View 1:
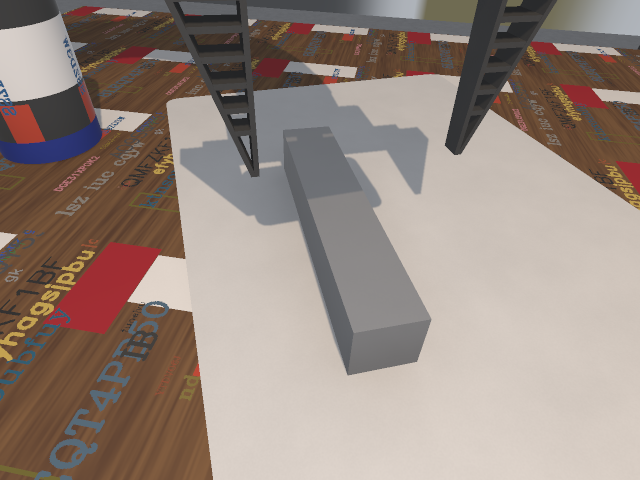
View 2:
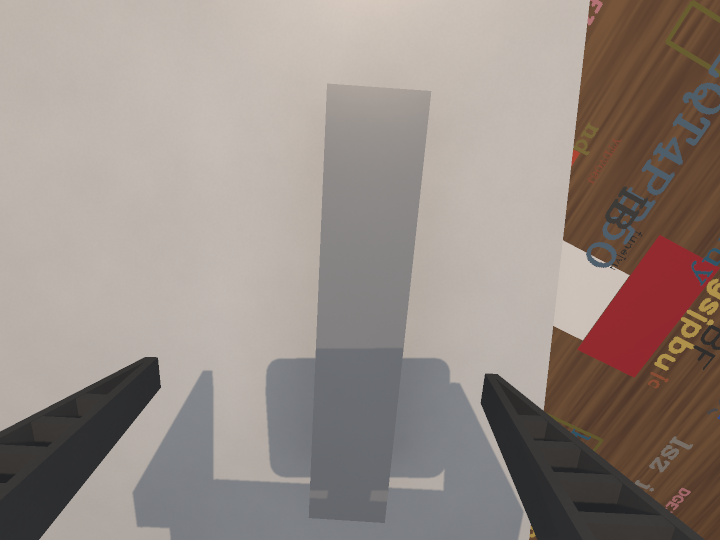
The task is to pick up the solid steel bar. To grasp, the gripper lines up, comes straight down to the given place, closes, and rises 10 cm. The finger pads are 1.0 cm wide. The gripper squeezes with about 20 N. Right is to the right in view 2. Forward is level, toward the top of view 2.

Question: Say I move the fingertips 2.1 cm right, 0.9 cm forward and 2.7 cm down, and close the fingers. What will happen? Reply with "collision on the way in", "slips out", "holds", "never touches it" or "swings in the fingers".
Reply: holds
